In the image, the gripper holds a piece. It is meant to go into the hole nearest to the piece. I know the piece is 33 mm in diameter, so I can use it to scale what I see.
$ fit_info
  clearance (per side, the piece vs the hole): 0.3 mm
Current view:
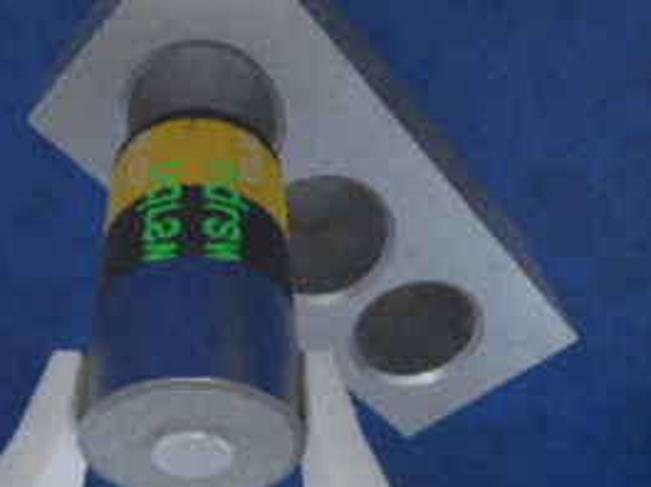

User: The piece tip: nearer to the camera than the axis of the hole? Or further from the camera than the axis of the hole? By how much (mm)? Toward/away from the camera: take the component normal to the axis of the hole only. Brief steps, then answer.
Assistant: Tip at [197, 184], hole at [201, 130]
Gap along the axis ≈ 25.5 mm
Pushed straight in, it lands at [201, 130]
Its miss has a component of 0.7 px further from the camera
Scale that way ≈ 4.43 px/mm
Offset = 0.7 / 4.43 = 0.2 mm
Answer: further, 0.2 mm
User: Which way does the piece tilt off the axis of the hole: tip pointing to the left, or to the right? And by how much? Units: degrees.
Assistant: left, 2°
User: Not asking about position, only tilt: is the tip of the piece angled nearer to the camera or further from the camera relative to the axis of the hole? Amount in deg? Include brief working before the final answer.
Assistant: If it were straight, the piece would be seen about 27° from end-on
It's seen about 37° from end-on
Its back end leans 37 - 27 = 10° further from the camera, so its tip points nearer to the camera
Answer: nearer, 10°
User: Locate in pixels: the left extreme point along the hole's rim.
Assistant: [125, 122]
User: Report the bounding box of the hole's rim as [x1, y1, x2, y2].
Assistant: [125, 50, 276, 198]
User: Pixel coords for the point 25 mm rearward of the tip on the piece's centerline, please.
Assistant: [196, 274]
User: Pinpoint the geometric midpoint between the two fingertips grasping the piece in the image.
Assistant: [195, 389]
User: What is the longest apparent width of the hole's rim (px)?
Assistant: 152 px
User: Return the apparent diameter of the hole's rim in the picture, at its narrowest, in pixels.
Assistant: 147 px
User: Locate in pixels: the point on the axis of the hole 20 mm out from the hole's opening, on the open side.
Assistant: [198, 171]
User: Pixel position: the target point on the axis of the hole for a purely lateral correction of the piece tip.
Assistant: [197, 183]
